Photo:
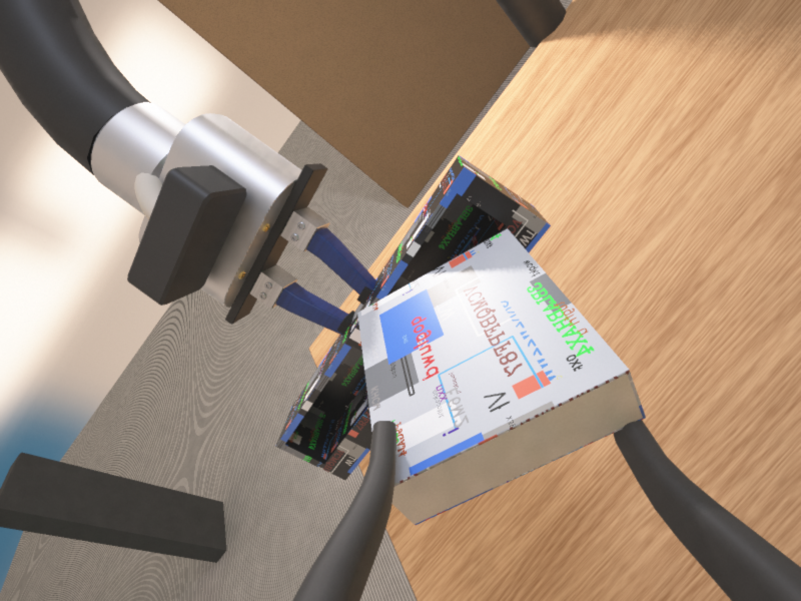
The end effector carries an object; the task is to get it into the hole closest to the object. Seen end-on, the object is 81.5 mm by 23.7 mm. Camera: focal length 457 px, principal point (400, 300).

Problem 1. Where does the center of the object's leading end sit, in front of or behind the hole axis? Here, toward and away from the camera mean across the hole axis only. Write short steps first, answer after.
Leading end at (441, 289), hole at (430, 280)
Gap along the axis ≈ 10.3 mm
Pushed straight in, it lands at (440, 281)
Its miss has a component of 1.7 px away from the viewer
Scale that way ≈ 1.81 px/mm
Offset = 1.7 / 1.81 = 0.9 mm
So: behind
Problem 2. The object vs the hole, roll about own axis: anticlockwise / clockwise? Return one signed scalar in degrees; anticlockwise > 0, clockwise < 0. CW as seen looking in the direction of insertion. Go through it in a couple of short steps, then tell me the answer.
Across its leading end, its midline runs from (370, 328) to (516, 248)
Matched to the hole, that would run from (397, 348) to (491, 220)
So it's rolled about 28° clockwise
So: -28
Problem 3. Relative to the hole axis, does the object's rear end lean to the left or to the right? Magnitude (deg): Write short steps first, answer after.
Leading end at (441, 289)
50 mm back along its center line: (468, 353)
If it were straight, that would be at (445, 341)
The difference has a component of 23.3 px to the right
At about 2.55 px/mm, that's 23.3 / 2.55 = 9.1 mm
Its rear end leans asin(9.1 / 50) = 10° that way, so its leading end points to the left
So: 10 degrees right
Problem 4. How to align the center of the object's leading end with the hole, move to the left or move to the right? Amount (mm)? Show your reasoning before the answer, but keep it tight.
Leading end at (441, 289), hole at (430, 280)
Gap along the axis ≈ 10.3 mm
Pushed straight in, it lands at (440, 281)
Its miss has a component of 9.5 px to the right
Scale that way ≈ 1.97 px/mm
Offset = 9.5 / 1.97 = 4.8 mm
So: 4.8 mm left
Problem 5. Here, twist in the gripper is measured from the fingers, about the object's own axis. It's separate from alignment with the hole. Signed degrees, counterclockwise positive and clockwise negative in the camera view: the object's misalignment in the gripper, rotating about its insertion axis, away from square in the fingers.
27°
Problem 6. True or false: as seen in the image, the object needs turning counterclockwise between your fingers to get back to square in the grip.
False
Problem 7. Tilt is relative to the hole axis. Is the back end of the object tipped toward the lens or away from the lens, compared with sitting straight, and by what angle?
Away from the lens, 8°
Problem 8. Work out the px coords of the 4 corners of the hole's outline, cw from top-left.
(456, 193), (506, 225), (409, 353), (364, 328)
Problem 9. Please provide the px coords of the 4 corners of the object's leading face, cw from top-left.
(357, 312), (507, 228), (524, 266), (381, 343)
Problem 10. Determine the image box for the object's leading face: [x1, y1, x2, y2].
[357, 228, 524, 343]
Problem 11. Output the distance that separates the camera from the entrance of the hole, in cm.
23.4 cm
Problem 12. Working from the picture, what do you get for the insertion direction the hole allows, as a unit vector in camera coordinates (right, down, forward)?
[0.05, -0.43, 0.90]
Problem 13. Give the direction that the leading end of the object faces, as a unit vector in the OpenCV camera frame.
[-0.15, -0.53, 0.84]
